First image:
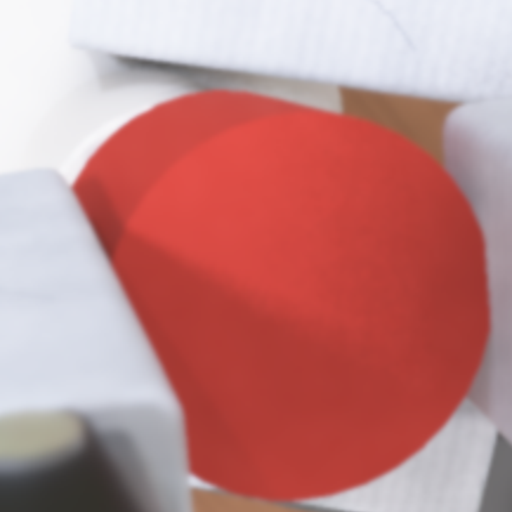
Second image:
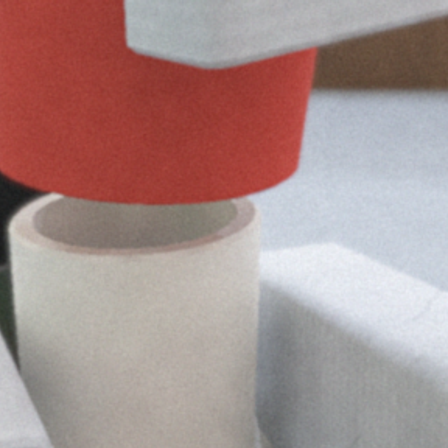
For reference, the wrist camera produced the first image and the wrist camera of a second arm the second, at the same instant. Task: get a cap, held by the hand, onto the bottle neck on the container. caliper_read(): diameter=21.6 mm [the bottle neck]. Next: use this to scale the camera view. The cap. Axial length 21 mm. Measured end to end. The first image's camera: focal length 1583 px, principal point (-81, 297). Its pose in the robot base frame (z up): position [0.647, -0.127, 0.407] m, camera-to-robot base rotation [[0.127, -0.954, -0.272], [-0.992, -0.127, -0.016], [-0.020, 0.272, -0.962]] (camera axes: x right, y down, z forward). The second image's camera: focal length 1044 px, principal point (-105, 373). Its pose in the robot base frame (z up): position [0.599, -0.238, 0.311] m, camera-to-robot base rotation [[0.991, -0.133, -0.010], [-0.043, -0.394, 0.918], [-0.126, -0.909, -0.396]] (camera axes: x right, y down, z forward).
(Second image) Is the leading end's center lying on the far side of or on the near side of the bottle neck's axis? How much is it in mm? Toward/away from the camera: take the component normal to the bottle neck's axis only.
1.9 mm to the near side
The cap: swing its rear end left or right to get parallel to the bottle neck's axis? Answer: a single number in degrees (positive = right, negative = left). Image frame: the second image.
-5
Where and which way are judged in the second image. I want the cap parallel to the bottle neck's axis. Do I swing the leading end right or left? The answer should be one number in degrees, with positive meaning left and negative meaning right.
-5
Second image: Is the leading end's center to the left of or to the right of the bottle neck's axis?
Right
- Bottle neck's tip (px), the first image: (175, 239)
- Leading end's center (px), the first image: (216, 255)
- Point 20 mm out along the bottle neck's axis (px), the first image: (229, 311)
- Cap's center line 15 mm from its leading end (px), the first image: (273, 294)
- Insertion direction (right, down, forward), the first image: [-0.03, -0.27, 0.96]
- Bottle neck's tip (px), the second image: (132, 213)
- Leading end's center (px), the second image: (141, 157)
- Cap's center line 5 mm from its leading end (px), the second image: (145, 97)
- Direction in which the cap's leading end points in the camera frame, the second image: [0.03, 0.88, 0.47]
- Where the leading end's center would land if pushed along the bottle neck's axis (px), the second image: (142, 220)
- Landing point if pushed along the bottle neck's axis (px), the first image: (201, 238)
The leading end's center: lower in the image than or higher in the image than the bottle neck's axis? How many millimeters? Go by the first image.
0.1 mm higher
